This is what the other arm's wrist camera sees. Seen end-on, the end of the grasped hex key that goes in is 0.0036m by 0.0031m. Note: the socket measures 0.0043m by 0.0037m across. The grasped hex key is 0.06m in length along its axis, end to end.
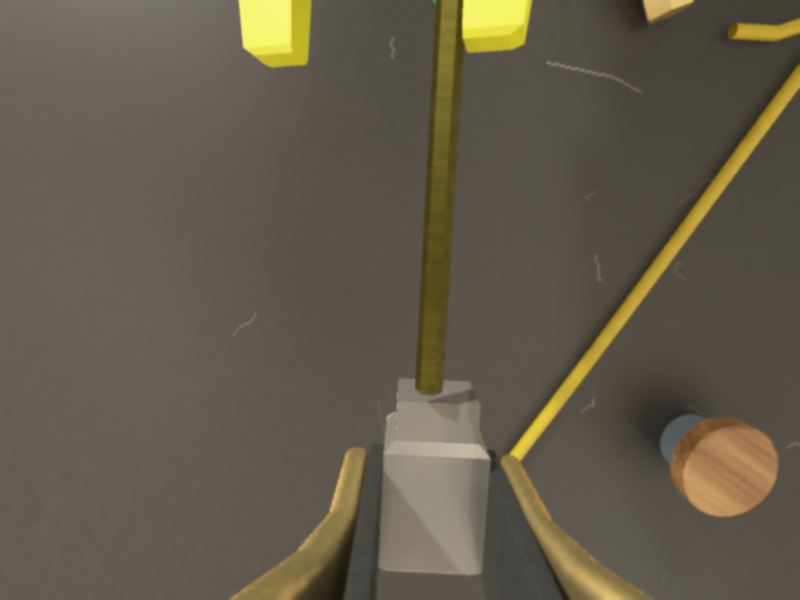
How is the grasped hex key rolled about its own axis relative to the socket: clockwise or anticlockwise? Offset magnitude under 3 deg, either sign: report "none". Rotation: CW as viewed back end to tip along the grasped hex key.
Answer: Clockwise
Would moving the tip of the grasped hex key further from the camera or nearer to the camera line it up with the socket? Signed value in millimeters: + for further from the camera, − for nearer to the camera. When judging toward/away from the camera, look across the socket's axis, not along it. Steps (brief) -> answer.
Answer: Tip at [428, 391], socket at [436, 390]
Gap along the axis ≈ 2.0 mm
Pushed straight in, it lands at [427, 406]
Its miss has a component of 16.5 px nearer to the camera
Scale that way ≈ 2.46 px/mm
Offset = 16.5 / 2.46 = 6.7 mm
Answer: 6.7
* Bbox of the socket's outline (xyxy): [422, 386, 450, 395]
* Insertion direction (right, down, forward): [-0.05, 0.99, 0.13]
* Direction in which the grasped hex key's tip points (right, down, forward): [-0.05, 0.99, 0.13]
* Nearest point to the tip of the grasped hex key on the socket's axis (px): [437, 377]
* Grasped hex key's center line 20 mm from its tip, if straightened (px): [437, 232]
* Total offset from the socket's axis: 6.8 mm
